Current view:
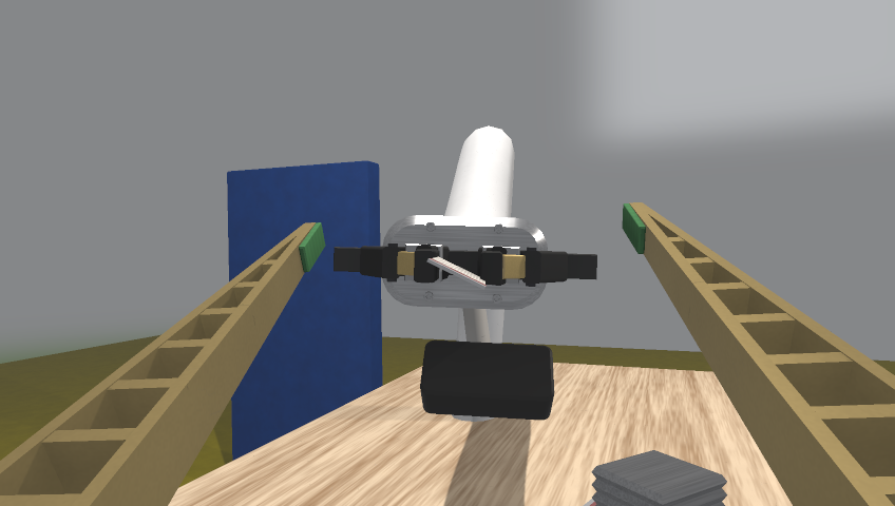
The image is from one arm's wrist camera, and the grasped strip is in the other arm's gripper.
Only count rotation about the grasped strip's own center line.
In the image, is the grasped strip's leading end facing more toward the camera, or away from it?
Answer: Toward
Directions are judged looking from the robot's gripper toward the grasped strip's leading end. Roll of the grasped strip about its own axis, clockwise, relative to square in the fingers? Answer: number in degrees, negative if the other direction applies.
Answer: -24
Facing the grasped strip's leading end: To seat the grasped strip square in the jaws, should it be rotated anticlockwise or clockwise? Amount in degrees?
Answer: Anticlockwise, 24°
